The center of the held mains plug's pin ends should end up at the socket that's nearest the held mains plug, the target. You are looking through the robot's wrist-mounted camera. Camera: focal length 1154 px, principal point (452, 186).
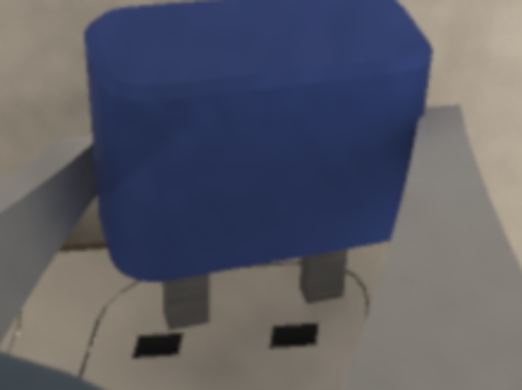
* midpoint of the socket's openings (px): (226, 340)
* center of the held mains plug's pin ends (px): (255, 307)
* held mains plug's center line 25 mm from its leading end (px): (258, 185)
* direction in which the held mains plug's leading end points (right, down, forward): [-0.12, 0.78, 0.61]
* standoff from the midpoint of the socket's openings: 0.0037 m
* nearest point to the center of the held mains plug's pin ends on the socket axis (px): (221, 323)
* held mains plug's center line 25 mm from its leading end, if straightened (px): (224, 183)
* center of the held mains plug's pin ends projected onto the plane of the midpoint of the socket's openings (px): (259, 324)
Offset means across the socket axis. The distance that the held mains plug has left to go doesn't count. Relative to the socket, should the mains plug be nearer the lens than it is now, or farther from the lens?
Nearer
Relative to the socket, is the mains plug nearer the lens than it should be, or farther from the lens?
Farther
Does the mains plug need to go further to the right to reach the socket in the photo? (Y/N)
N
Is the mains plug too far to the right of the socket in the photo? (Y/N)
Y
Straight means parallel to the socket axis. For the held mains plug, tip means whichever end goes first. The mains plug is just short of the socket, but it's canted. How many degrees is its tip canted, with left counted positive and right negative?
+11°
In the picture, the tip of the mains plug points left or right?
left
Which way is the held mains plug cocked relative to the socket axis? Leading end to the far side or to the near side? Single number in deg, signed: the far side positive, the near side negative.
4
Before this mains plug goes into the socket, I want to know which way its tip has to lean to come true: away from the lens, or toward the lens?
Toward the lens
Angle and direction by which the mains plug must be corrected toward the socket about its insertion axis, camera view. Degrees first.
22° clockwise
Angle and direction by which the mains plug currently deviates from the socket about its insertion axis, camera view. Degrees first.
22° counterclockwise
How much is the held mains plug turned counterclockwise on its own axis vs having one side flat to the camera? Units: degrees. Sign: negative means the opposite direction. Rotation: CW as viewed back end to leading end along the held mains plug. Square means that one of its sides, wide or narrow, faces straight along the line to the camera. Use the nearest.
16
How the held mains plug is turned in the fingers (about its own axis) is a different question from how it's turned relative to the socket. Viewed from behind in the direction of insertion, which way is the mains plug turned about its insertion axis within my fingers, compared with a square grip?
Anticlockwise
